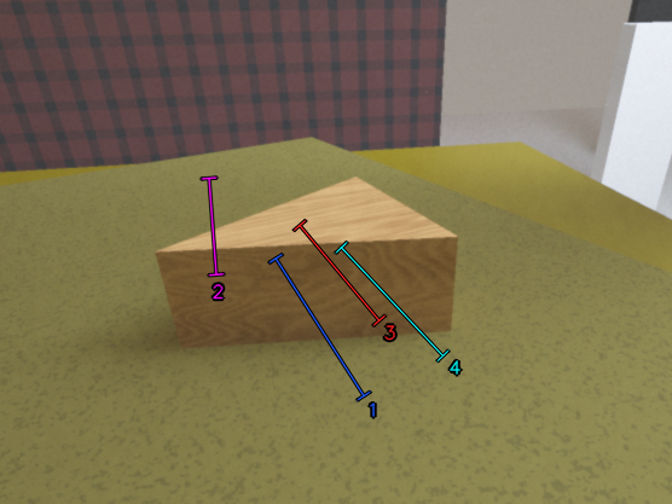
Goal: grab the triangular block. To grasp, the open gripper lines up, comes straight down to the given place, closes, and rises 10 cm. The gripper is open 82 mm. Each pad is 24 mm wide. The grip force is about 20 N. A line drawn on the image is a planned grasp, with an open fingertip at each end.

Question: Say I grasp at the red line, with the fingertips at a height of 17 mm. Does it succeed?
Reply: Yes
